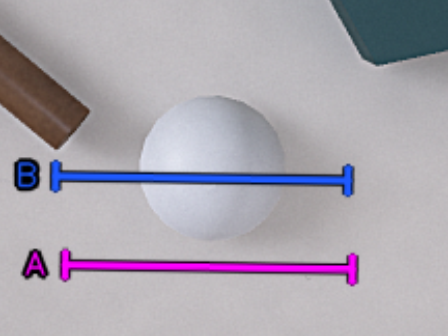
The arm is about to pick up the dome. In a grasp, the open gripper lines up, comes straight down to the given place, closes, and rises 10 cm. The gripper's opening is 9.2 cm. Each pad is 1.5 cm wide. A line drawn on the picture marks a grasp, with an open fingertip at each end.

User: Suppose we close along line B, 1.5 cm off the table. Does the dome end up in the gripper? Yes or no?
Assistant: No
